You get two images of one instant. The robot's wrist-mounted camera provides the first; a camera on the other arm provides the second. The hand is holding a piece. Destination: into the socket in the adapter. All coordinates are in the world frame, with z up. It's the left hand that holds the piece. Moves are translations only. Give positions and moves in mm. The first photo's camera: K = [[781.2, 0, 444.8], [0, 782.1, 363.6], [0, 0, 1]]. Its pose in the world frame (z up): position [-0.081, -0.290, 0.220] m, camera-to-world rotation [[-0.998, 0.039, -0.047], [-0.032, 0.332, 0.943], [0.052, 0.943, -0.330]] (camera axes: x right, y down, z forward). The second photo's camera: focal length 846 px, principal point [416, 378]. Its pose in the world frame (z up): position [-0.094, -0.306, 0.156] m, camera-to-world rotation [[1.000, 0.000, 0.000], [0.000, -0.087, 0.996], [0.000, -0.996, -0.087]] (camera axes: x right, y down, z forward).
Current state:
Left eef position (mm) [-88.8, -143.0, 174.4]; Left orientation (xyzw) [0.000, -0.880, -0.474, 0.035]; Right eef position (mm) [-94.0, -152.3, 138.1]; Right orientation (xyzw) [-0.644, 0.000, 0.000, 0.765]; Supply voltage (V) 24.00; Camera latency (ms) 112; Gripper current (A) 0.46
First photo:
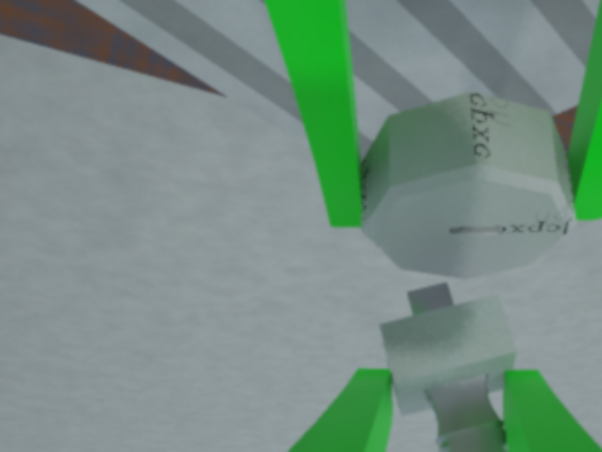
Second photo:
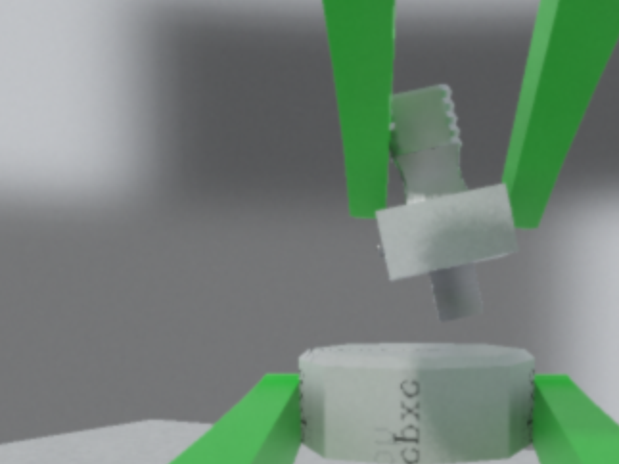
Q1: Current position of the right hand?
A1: [-94.0, -152.3, 138.1]

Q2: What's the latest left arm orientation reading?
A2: [0.000, -0.880, -0.474, 0.035]

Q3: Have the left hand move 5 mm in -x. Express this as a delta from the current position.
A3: [-5.0, 0.0, 0.0]
